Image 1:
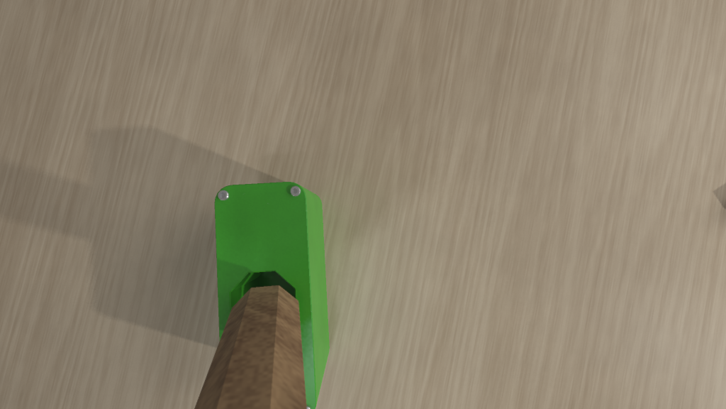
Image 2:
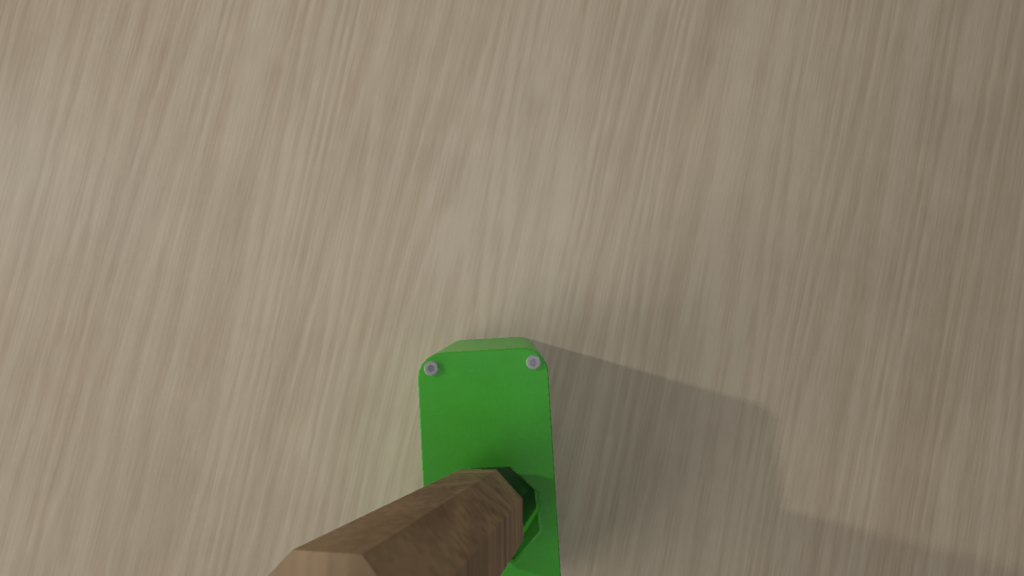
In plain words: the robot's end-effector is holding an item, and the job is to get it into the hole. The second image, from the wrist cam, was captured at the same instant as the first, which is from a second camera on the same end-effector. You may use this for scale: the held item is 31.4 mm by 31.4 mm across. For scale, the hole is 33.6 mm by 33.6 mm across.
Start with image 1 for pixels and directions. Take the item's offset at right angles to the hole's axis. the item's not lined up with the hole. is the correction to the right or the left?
to the left

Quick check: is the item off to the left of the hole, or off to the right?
It's off to the right.

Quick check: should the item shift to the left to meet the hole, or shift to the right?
It should shift to the left.

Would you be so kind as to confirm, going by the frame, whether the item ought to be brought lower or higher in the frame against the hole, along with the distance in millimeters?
Higher, 3.5 mm

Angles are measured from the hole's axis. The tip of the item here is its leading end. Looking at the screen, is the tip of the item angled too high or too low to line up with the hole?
Too high

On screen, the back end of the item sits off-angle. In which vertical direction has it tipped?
Down

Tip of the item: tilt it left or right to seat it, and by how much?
Right by 12.7°

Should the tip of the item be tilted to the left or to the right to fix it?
The tip should be tilted to the right.
